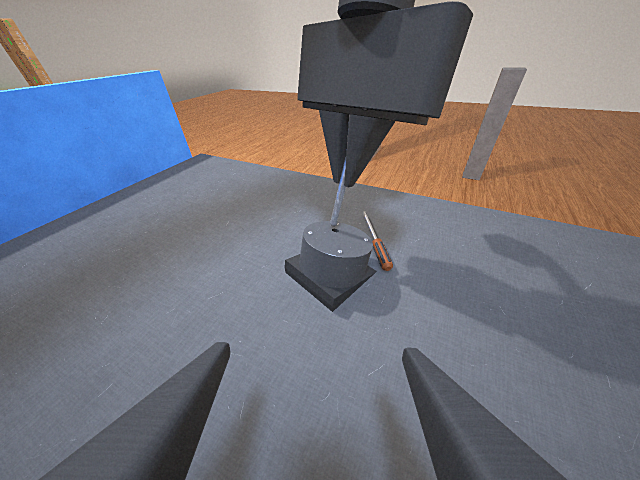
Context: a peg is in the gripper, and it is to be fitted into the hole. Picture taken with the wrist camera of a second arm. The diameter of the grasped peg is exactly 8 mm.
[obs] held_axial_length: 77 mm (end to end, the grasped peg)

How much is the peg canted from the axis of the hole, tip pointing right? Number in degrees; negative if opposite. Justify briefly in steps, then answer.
Tip at (332, 225)
50 mm back along its center line: (342, 184)
If it were straight, that would be at (341, 183)
The difference has a component of 1.5 px right
At about 0.96 px/mm, that's 1.5 / 0.96 = 1.6 mm
Its back end leans asin(1.6 / 50) = 2° that way, so its tip points left
So: -2
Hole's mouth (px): (335, 230)
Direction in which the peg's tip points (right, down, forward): [-0.18, 0.84, 0.50]
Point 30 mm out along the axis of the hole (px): (340, 206)
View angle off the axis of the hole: 63°
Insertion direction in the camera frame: [-0.15, 0.86, 0.49]
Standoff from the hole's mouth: 4.3 mm
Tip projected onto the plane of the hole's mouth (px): (332, 229)
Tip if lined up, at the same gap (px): (336, 227)
